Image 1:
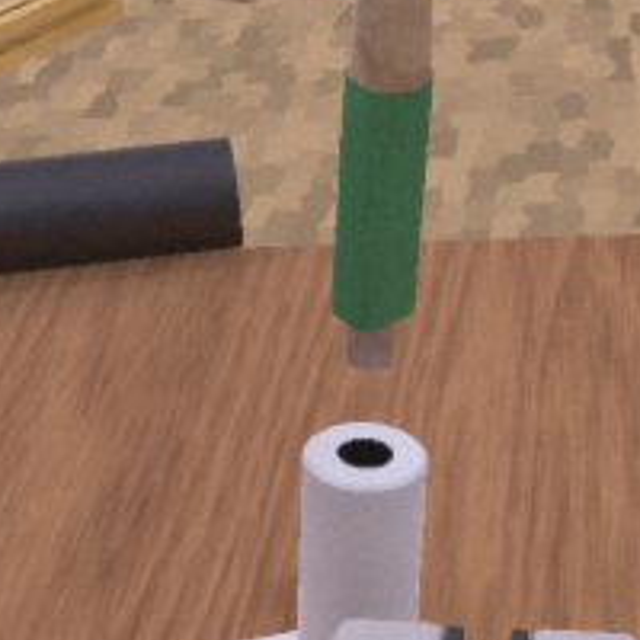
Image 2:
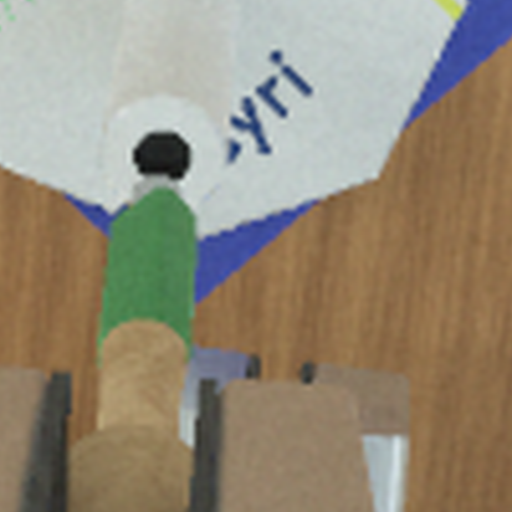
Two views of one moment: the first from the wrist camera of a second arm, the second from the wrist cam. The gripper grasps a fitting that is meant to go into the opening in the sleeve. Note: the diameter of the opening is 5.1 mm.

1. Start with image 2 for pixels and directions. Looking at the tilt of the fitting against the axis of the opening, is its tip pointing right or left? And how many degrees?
1 degree left
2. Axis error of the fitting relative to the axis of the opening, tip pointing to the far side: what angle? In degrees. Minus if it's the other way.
-4
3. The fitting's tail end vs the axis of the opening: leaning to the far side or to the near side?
Far side
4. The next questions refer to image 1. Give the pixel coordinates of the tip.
(369, 357)
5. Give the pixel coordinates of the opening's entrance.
(365, 453)
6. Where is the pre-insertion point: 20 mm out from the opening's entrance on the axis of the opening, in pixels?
(375, 253)
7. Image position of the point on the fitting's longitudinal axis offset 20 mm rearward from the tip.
(383, 154)
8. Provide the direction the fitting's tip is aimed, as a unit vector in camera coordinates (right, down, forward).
[-0.09, 0.77, 0.63]
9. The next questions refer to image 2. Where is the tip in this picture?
(156, 198)
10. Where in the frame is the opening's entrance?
(162, 157)
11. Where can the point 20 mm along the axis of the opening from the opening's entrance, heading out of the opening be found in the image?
(150, 248)
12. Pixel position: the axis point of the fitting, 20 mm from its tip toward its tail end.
(147, 311)
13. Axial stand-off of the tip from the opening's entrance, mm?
9.8 mm
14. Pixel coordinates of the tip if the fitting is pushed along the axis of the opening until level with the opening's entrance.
(162, 155)
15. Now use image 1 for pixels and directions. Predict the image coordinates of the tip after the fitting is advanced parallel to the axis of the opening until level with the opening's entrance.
(364, 452)
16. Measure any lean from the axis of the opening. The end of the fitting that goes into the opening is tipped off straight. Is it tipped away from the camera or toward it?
away
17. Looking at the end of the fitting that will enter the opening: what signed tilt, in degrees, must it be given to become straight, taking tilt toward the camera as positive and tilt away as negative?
4°
